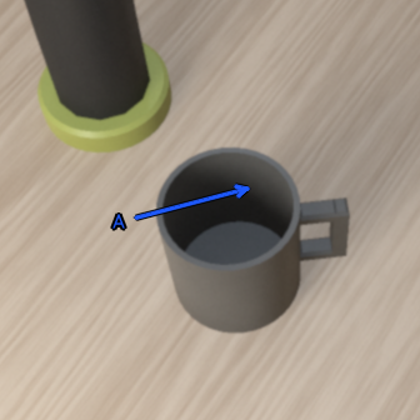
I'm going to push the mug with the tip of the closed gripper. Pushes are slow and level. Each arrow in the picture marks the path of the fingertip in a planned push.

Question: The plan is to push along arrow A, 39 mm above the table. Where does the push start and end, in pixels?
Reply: From (136, 217) to (246, 188)

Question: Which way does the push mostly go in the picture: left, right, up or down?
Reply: right

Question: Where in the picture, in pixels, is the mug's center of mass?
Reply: (243, 247)

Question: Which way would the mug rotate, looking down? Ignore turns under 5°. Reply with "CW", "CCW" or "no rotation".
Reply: CW
